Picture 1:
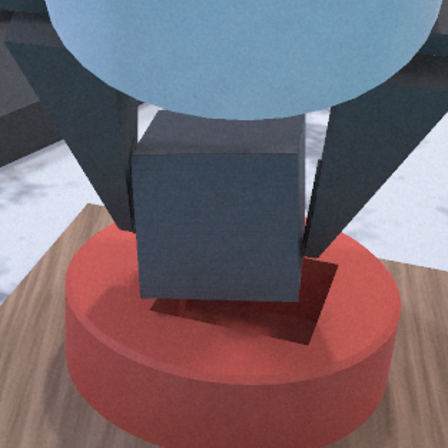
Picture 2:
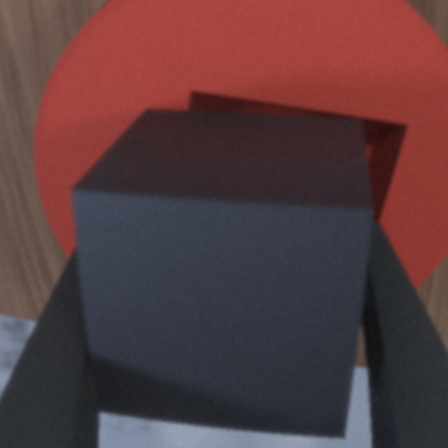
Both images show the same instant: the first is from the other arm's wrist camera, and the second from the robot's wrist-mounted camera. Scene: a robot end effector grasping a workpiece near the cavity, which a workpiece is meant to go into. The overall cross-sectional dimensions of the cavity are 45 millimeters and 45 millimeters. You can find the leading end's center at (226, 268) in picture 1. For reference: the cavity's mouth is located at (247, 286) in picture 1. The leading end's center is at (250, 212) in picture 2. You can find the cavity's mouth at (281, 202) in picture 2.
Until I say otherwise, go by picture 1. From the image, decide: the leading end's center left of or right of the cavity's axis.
left
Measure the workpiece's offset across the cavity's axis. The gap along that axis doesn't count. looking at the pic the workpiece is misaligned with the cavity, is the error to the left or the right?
to the left
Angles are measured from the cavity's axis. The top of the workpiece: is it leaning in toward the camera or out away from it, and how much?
Out away from the camera, 7 degrees
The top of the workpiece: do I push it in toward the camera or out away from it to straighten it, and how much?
In toward the camera, 7 degrees
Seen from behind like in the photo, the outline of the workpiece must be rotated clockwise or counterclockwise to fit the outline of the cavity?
clockwise
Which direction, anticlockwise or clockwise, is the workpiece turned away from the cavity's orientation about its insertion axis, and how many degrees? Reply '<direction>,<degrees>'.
anticlockwise,9
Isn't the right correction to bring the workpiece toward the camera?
Yes
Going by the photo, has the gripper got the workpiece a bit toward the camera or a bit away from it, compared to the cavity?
A bit away from the camera, 1 mm.
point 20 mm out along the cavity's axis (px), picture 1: (253, 226)
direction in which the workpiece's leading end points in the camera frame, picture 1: [0.09, 0.91, 0.41]
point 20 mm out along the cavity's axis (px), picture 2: (284, 257)
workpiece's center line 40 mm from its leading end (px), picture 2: (218, 322)
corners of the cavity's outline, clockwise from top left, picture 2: (190, 90), (408, 124), (356, 295), (167, 270)
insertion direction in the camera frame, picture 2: [0.03, -0.43, 0.90]
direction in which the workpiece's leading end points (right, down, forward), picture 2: [0.14, -0.32, 0.94]
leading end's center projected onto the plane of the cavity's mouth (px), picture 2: (250, 200)
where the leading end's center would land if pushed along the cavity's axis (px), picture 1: (225, 282)
